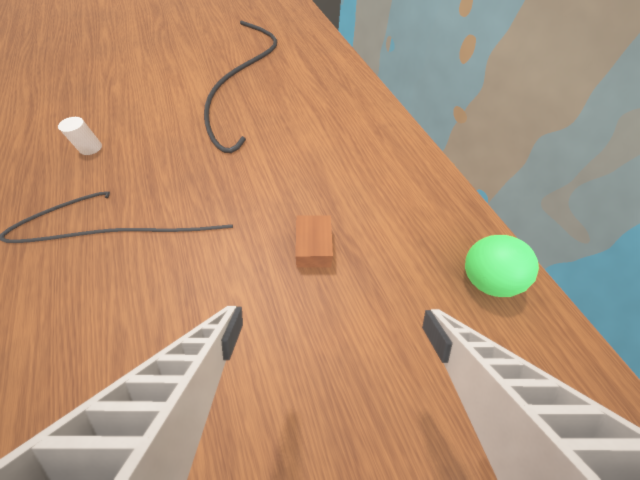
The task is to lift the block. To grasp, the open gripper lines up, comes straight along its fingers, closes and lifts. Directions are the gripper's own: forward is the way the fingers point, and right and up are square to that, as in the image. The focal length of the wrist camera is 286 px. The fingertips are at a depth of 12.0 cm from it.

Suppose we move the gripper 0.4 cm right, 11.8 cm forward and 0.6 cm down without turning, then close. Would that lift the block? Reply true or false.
true

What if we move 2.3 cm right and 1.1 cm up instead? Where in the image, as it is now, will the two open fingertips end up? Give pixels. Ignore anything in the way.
(297, 293) and (481, 296)

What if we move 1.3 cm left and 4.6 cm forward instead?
(239, 267) and (372, 270)

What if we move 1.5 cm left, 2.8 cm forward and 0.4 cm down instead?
(226, 289) and (373, 292)

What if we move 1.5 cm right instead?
(278, 317) and (457, 319)

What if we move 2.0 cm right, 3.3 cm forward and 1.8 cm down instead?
(295, 309) and (432, 312)

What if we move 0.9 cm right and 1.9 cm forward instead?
(271, 292) and (428, 295)

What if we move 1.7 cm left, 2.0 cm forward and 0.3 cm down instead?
(217, 295) and (373, 298)

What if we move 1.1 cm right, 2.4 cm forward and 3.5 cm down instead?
(276, 345) and (416, 347)
